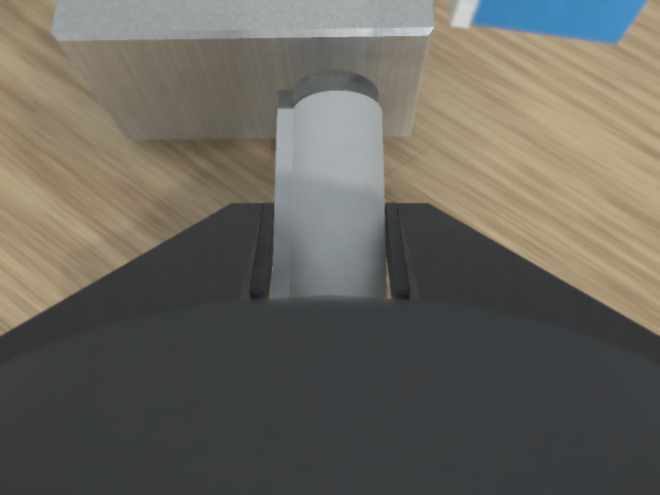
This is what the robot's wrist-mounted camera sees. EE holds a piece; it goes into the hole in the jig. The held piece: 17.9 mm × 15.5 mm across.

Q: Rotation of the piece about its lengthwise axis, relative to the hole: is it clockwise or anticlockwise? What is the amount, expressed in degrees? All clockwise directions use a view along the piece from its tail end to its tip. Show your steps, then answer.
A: Across its tip, its midline runs from [285, 115] to [388, 115]
Matched to the hole, that would run from [285, 115] to [389, 114]
So it's rolled about 1° clockwise
Answer: clockwise, 1°
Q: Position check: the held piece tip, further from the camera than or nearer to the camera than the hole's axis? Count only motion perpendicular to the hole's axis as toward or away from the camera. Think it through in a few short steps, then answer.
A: Tip at [337, 115], hole at [334, 97]
Gap along the axis ≈ 7.8 mm
Pushed straight in, it lands at [337, 76]
Its miss has a component of 21.0 px nearer to the camera
Scale that way ≈ 3.21 px/mm
Offset = 21.0 / 3.21 = 6.5 mm
Answer: nearer
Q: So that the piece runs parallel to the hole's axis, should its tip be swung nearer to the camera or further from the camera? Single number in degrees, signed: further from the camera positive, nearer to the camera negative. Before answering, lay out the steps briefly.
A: If it were straight, the piece would be seen about 58° from end-on
It's seen about 60° from end-on
Its tail end leans 60 - 58 = 2° further from the camera, so its tip points nearer to the camera
Answer: 2
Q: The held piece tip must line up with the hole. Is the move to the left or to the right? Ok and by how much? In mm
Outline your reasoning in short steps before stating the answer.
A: Tip at [337, 115], hole at [334, 97]
Gap along the axis ≈ 7.8 mm
Pushed straight in, it lands at [337, 76]
Its miss has a component of 2.7 px to the right
Scale that way ≈ 5.46 px/mm
Offset = 2.7 / 5.46 = 0.5 mm
Answer: left, 0.5 mm
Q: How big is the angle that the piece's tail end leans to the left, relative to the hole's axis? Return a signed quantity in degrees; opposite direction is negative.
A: 0
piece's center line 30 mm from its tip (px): [337, 283]
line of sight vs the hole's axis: 56°
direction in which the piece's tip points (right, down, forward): [0.00, -0.96, 0.29]
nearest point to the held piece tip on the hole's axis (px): [334, 134]
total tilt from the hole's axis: 2°
